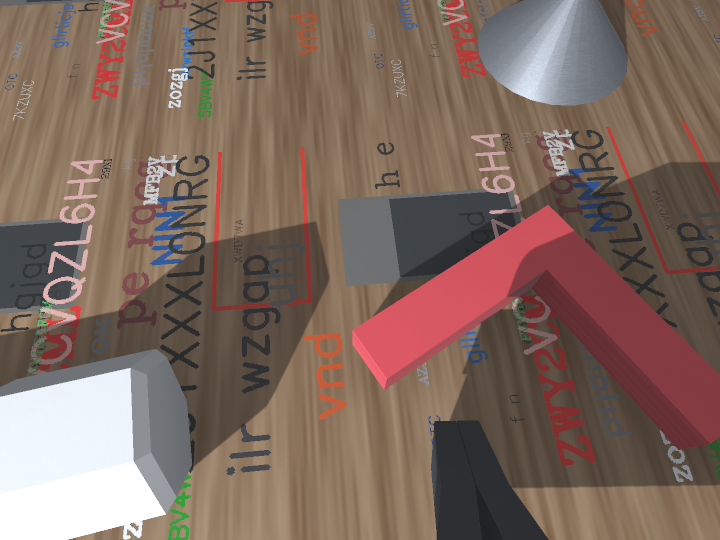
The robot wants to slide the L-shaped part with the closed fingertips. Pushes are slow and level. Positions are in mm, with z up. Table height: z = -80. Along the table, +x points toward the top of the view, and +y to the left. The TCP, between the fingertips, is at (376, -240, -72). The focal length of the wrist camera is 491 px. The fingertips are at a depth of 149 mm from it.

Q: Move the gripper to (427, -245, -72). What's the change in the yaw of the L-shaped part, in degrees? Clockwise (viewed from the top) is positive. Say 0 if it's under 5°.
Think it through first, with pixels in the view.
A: The push goes from (454, 444) to (455, 290).
In the view, it goes mostly up.
The center of mass is at (539, 314).
The push's line passes left of the center of mass.
Pushing up, left of the center of mass, turns it clockwise.
Answer: 23
